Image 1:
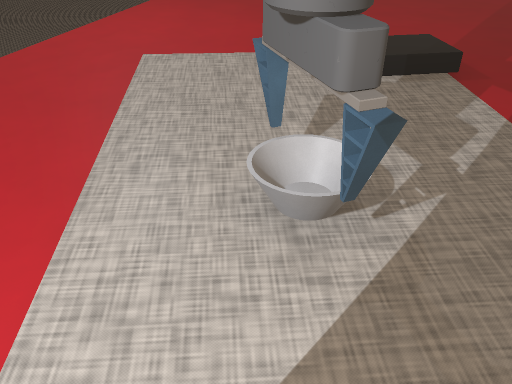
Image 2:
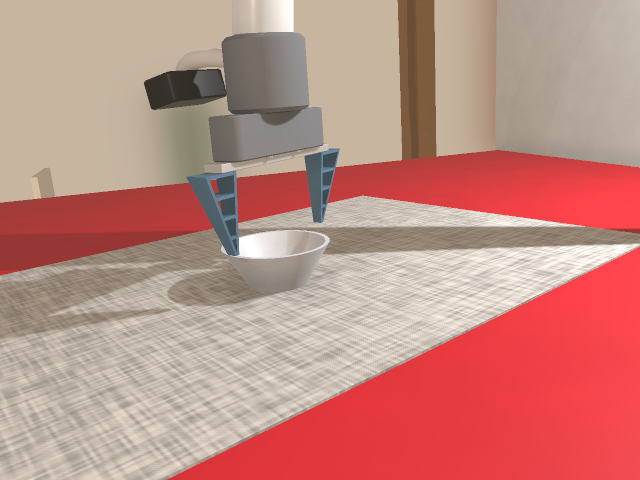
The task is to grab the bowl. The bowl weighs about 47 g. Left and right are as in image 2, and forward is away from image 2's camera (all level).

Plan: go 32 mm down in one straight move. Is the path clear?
Yes.
